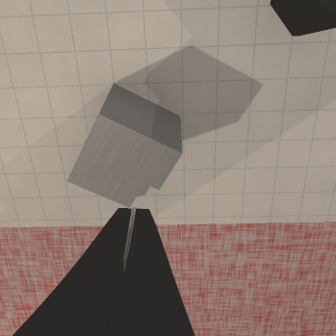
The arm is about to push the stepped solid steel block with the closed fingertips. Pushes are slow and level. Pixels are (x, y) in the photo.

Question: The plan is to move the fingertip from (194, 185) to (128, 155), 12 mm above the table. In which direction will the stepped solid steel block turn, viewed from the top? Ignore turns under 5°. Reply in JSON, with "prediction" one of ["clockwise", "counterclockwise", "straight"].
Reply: {"prediction": "clockwise"}

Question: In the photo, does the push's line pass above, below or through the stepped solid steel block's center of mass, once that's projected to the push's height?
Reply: Below it

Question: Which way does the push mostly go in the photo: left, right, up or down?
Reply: left
